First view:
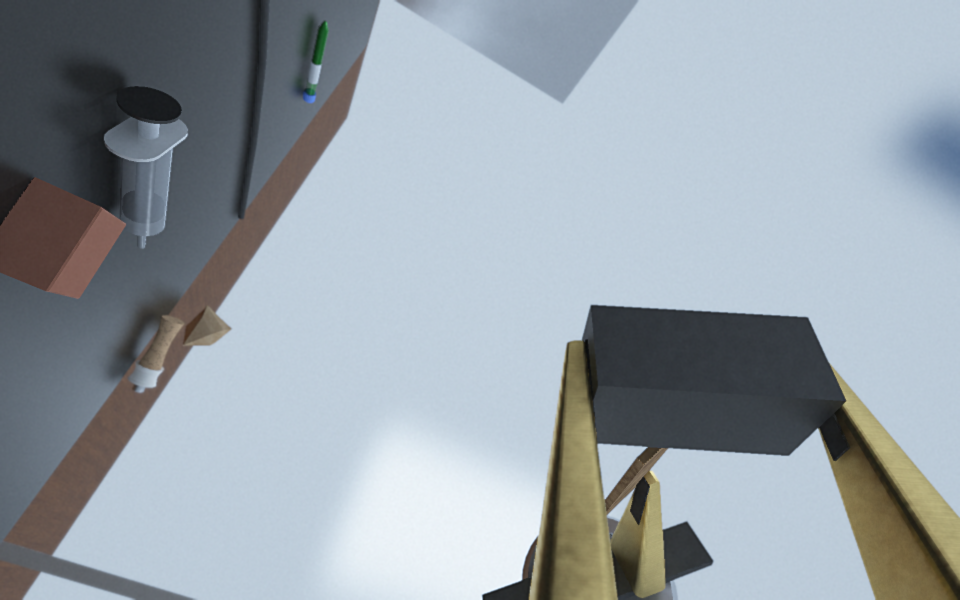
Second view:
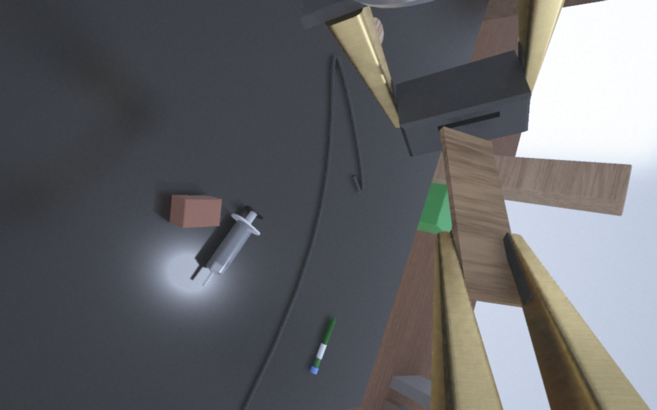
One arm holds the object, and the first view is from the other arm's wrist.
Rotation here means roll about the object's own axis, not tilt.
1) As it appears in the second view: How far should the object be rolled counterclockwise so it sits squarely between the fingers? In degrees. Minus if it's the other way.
21.8
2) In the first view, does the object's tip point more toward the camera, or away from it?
toward
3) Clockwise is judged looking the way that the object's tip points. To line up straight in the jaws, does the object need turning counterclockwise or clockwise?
counterclockwise
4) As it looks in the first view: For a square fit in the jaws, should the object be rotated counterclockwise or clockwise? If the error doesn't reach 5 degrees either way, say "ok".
clockwise
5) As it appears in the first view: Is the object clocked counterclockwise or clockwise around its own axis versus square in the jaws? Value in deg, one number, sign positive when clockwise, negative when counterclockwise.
-21.8
